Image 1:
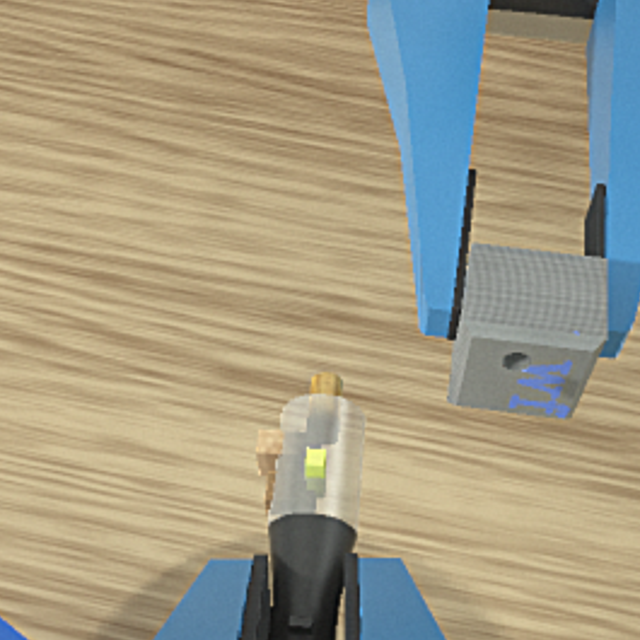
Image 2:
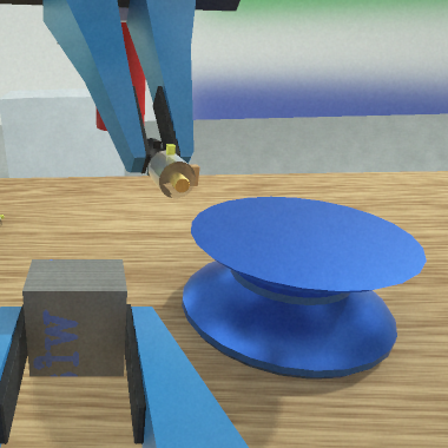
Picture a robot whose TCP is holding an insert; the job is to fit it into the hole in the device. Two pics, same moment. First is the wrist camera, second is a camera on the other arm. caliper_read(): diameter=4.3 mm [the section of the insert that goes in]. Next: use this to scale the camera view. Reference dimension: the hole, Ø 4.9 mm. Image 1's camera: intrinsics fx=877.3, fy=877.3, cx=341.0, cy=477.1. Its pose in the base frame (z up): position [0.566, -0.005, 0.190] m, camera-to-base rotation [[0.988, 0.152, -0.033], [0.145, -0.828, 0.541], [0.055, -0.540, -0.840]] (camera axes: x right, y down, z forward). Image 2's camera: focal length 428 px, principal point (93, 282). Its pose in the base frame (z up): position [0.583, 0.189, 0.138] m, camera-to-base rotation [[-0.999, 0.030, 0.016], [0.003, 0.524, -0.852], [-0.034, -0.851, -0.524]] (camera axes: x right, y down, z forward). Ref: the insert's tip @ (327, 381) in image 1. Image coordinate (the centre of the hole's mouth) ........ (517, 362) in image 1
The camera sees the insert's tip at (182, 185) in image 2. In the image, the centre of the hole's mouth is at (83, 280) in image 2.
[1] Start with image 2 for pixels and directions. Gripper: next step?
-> Tilt the insert's back end 4.2° right, pivoting on its leading end. Move the insert 32 mm left and 11 mm away from the camera. Then push it straight in.
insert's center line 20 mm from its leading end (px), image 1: (314, 512)
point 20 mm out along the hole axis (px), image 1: (510, 466)
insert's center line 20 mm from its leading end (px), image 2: (166, 169)
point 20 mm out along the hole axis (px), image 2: (85, 250)
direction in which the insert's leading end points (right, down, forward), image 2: [0.08, 0.46, -0.88]
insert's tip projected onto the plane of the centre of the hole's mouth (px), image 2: (199, 209)
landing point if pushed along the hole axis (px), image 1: (350, 259)
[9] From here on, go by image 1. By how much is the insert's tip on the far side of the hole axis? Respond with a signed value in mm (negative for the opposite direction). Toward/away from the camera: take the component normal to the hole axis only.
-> -20
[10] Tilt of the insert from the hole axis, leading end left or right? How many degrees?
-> 4.5° left
